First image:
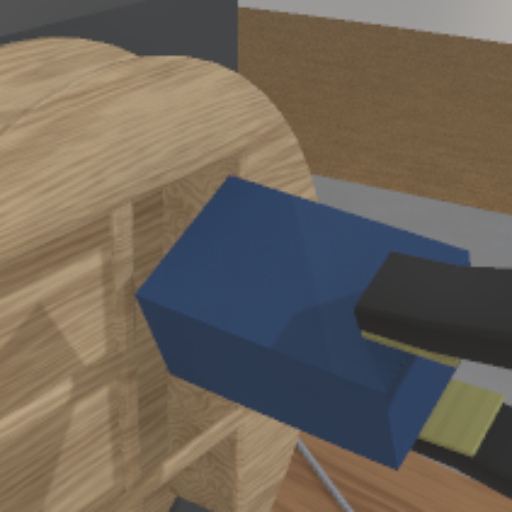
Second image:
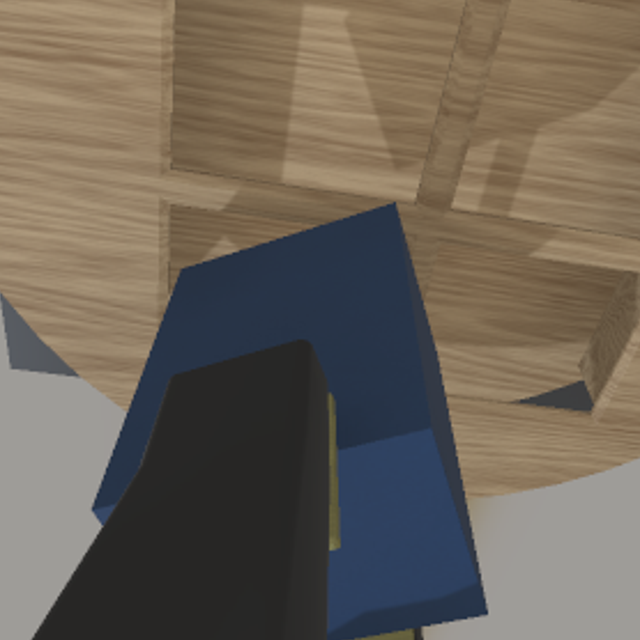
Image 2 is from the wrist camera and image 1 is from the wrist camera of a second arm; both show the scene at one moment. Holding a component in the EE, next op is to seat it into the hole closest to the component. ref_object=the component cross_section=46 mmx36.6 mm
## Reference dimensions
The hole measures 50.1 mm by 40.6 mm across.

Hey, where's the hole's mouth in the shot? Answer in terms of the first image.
[193, 245]

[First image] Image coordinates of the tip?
[199, 275]

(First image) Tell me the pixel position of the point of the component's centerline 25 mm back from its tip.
[274, 303]

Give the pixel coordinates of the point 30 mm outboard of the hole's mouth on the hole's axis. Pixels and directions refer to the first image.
[280, 271]

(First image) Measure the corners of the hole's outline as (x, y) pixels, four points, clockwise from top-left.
[134, 205], [244, 155], [242, 279], [139, 341]

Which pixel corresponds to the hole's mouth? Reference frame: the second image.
[278, 306]

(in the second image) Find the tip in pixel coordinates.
[313, 312]

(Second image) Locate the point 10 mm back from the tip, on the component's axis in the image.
[312, 336]

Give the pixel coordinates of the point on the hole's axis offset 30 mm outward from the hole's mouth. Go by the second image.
[270, 388]

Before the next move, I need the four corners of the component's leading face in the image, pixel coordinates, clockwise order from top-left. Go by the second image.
[181, 268], [395, 201], [437, 353], [246, 404]

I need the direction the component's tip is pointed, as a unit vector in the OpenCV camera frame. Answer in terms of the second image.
[0.03, -0.62, 0.79]

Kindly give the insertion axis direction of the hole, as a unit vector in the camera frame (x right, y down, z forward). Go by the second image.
[0.02, -0.67, 0.74]

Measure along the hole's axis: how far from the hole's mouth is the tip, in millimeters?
7.8 mm

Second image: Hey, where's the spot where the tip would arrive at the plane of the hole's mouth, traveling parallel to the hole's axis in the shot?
[314, 293]

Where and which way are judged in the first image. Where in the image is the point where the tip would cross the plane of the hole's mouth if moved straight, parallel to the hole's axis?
[177, 268]

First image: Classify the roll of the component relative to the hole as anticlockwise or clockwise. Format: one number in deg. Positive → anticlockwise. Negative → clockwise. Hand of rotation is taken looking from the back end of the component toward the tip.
27

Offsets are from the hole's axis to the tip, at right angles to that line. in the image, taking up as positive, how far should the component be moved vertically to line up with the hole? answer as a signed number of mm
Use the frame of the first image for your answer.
+7.7 mm

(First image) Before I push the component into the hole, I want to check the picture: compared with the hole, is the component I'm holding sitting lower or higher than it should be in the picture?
lower

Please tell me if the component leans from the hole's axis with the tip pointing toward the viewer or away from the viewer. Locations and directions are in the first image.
toward

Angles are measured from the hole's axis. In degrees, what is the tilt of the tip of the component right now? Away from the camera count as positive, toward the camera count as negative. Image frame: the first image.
-3°

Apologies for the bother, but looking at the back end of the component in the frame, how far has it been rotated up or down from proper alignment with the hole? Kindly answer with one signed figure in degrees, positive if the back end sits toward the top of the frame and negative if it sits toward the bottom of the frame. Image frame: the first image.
-3°

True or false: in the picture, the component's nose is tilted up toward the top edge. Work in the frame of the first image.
True

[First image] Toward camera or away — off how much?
4.3 mm toward the camera.

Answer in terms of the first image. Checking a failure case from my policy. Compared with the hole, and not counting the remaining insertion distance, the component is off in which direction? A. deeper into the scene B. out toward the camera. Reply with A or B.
B

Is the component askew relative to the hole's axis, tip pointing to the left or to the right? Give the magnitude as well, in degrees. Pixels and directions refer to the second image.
1° right
